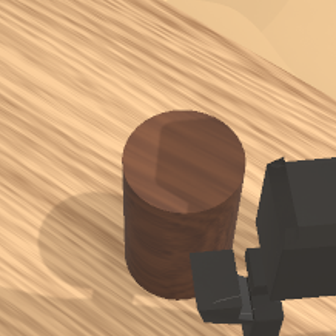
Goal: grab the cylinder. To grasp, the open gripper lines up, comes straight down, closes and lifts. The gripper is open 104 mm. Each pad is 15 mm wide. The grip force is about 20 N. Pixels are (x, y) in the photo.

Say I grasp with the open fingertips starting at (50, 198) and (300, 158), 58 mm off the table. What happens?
It's held firmly, and lifts cleanly.
